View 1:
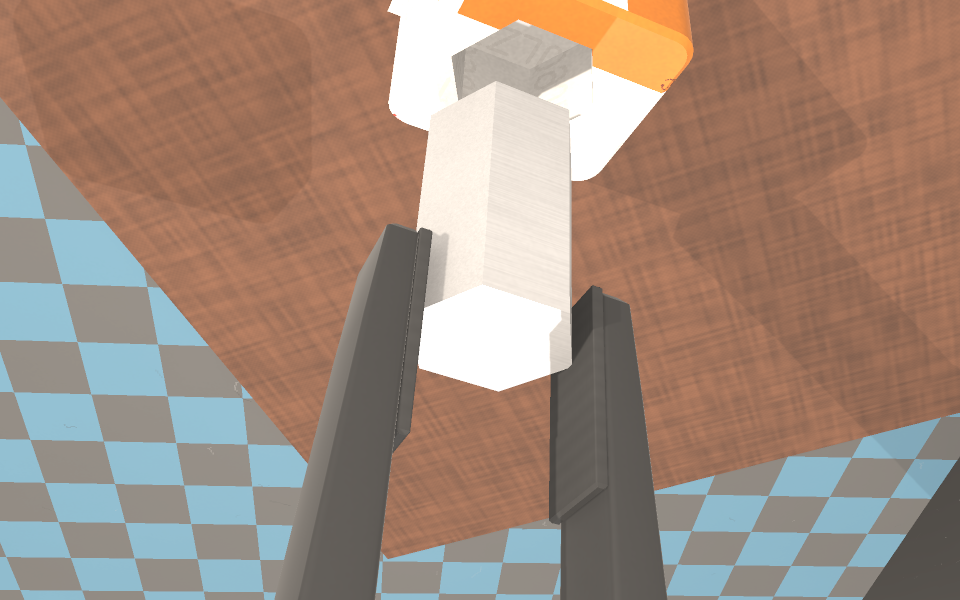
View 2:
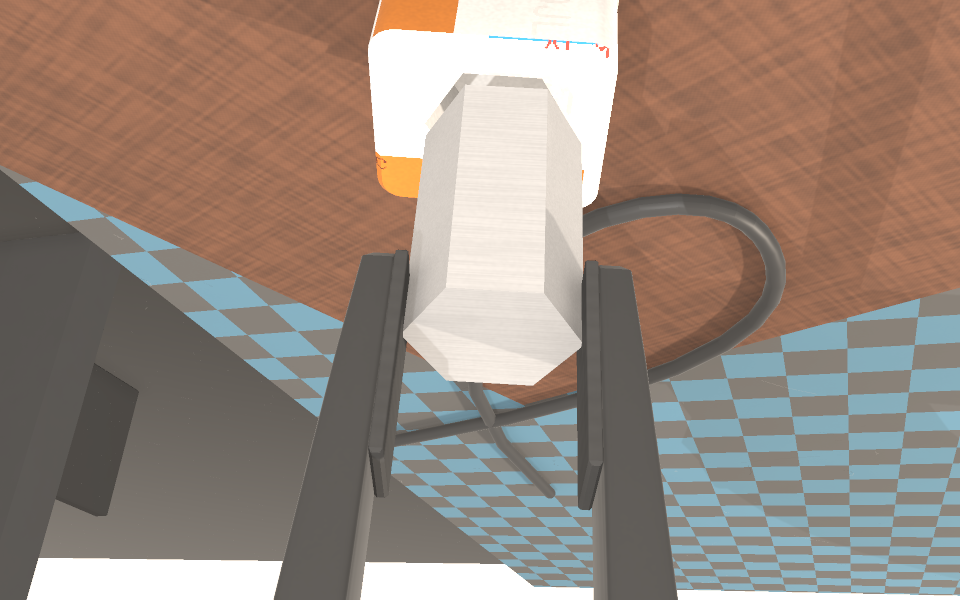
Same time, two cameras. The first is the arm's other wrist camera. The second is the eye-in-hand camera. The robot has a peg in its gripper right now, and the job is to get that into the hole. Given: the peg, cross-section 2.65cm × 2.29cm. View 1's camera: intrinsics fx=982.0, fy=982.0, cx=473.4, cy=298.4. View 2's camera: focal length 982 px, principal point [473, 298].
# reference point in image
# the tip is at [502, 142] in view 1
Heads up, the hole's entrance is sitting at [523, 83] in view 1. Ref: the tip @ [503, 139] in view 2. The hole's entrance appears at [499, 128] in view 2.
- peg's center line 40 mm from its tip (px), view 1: [491, 332]
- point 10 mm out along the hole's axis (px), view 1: [522, 125]
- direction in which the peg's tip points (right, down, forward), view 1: [0.06, -0.79, 0.61]
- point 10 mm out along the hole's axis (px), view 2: [495, 166]
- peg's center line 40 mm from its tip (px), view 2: [492, 330]
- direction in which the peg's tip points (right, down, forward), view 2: [0.06, -0.79, 0.61]
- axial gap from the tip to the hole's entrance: 0.94 cm
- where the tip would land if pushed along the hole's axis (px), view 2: [506, 104]
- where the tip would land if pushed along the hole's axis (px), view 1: [504, 103]

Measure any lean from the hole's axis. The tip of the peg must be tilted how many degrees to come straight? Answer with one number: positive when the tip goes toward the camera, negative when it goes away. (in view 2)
-2°

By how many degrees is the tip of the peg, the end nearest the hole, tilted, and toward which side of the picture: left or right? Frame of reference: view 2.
2° to the left

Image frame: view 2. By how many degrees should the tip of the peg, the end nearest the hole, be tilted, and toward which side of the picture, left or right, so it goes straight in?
2° to the right

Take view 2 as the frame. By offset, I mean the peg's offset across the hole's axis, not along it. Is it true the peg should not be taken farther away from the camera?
No

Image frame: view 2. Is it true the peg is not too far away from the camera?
Yes

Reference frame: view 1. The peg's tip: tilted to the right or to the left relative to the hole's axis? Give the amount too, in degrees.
right, 1°

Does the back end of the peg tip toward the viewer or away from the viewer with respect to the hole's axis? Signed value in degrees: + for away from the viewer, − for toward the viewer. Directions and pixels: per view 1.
-2

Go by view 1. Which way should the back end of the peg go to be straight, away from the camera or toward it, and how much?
Away from the camera, 2 degrees.

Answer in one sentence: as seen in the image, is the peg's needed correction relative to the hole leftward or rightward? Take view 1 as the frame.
Its needed correction is rightward.

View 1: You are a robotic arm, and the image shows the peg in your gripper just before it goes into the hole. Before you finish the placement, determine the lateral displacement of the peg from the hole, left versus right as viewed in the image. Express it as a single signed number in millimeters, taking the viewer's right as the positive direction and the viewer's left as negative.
-3.3 mm
